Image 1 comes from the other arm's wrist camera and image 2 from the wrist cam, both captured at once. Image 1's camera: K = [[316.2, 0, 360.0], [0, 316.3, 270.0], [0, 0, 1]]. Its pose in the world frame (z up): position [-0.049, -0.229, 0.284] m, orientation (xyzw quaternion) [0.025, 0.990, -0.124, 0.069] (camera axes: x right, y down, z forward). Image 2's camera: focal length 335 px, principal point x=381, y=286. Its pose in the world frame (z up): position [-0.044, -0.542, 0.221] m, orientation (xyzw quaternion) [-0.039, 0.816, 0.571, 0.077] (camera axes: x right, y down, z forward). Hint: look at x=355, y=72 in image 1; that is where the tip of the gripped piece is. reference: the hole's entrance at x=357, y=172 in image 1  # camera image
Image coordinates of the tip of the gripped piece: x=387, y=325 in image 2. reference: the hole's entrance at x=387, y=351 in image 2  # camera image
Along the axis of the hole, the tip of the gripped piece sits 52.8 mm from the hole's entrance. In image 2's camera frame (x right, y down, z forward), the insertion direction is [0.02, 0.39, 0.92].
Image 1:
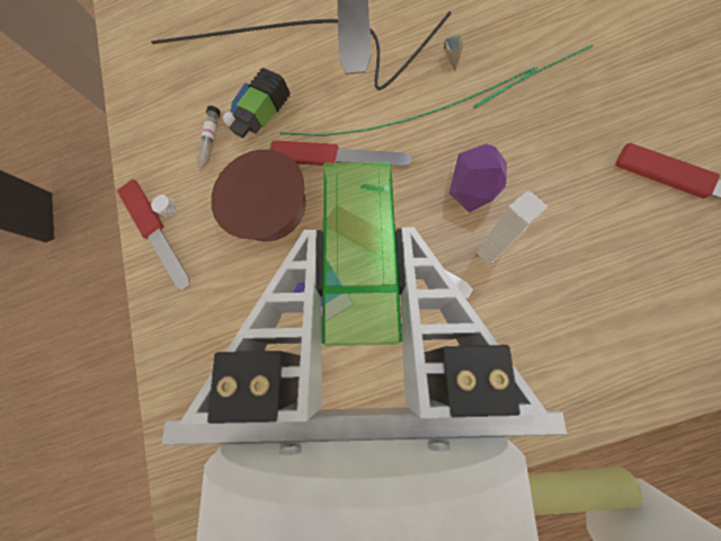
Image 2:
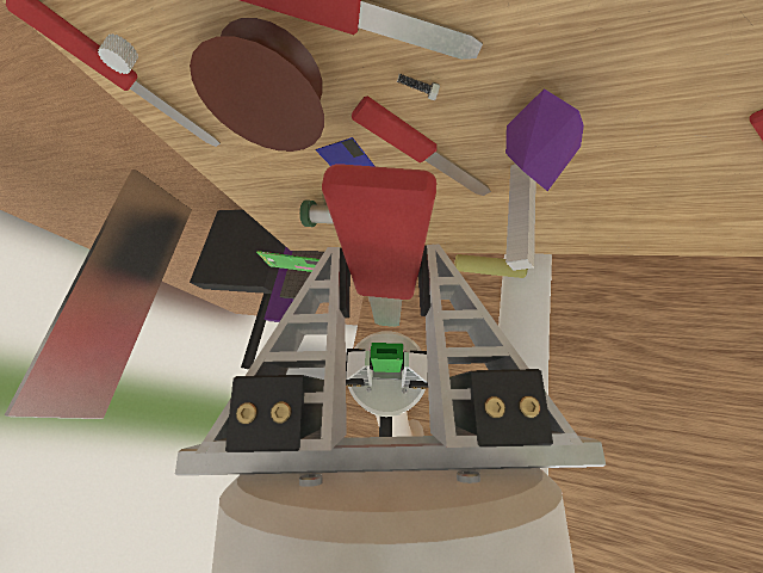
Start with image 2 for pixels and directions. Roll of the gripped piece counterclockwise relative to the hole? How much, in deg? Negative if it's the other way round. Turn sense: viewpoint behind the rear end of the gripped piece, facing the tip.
-4

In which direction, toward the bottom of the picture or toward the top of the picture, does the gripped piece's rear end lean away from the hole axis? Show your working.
Tip at x=387, y=325
50 mm back along its center line: x=386, y=303
If it were straight, that would be at x=387, y=294
The difference has a component of 9.0 px toward the bottom of the picture
At about 2.04 px/mm, that's 9.0 / 2.04 = 4.4 mm
Its rear end leans asin(4.4 / 50) = 5° that way, so its tip points toward the top of the picture
Final answer: Down

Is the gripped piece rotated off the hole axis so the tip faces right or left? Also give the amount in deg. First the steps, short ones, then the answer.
Tip at x=387, y=325
50 mm back along its center line: x=386, y=303
If it were straight, that would be at x=387, y=294
The difference has a component of 1.4 px left
At about 2.18 px/mm, that's 1.4 / 2.18 = 0.6 mm
Its rear end leans asin(0.6 / 50) = 1° that way, so its tip points right
Final answer: Right, 1°

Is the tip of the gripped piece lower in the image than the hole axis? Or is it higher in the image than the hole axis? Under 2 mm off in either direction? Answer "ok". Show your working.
Tip at x=387, y=325, hole at x=387, y=351
Gap along the axis ≈ 52.8 mm
Pushed straight in, it lands at x=387, y=345
Its miss has a component of 5.8 px toward the top of the picture
Scale that way ≈ 1.34 px/mm
Offset = 5.8 / 1.34 = 4.3 mm
Final answer: Higher

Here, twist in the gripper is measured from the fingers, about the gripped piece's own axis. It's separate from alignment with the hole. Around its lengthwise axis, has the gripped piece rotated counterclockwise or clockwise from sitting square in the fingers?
Clockwise

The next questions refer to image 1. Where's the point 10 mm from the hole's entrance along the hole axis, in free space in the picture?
x=357, y=149

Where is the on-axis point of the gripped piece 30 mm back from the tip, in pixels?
x=353, y=16

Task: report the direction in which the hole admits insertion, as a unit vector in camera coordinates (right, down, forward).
[0.02, 0.95, -0.30]

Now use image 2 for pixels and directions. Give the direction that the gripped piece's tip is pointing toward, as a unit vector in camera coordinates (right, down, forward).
[0.03, 0.31, 0.95]

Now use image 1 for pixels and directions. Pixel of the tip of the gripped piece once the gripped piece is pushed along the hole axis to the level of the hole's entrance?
x=358, y=179
